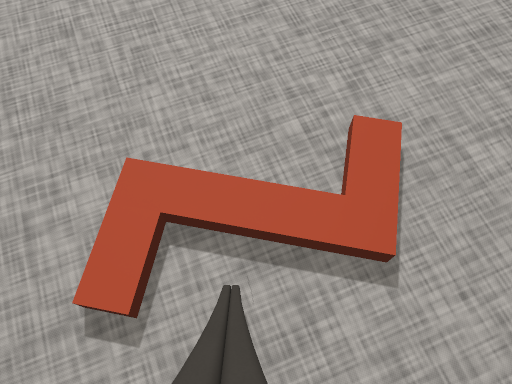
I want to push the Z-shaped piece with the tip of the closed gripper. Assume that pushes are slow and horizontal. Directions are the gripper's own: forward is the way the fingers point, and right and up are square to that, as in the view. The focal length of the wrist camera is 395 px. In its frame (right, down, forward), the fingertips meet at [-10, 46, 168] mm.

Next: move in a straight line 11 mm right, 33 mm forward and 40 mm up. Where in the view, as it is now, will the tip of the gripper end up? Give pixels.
[256, 190]

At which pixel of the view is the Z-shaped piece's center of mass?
[253, 208]

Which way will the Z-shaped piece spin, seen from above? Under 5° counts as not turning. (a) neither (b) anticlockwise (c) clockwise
a

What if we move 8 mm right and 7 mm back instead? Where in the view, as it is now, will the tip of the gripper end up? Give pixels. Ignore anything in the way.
[251, 310]

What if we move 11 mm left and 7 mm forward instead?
[208, 293]
